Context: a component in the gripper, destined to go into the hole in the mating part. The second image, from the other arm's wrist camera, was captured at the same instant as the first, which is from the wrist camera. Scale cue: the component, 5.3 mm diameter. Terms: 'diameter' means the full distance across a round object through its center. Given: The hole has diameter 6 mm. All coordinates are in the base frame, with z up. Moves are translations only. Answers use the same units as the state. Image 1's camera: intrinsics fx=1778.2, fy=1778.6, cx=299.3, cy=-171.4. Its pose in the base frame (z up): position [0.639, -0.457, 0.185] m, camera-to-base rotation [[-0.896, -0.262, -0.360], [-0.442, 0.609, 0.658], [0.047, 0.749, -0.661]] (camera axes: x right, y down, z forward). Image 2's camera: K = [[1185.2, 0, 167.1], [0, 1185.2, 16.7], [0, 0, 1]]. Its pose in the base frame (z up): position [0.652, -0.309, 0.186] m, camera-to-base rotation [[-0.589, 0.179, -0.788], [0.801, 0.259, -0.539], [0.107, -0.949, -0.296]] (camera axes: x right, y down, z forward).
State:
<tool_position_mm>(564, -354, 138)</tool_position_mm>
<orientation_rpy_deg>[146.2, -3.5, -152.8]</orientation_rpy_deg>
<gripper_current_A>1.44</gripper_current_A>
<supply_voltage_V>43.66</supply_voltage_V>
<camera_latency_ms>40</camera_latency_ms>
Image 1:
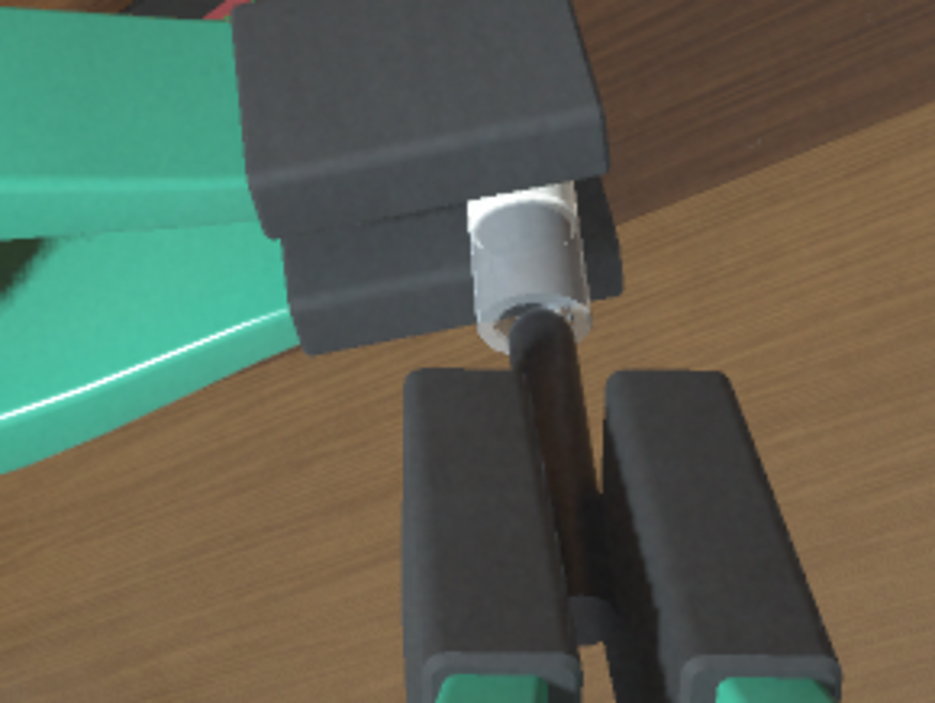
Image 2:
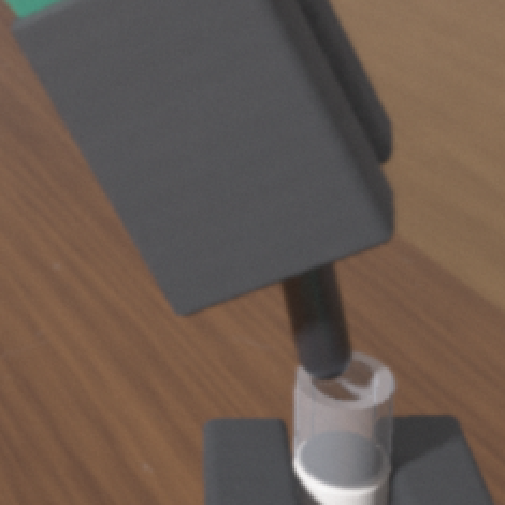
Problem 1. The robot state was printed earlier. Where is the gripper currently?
(564, -354, 138)

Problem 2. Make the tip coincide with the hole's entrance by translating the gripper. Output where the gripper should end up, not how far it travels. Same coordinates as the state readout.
(563, -353, 138)

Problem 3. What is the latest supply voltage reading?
43.66 V
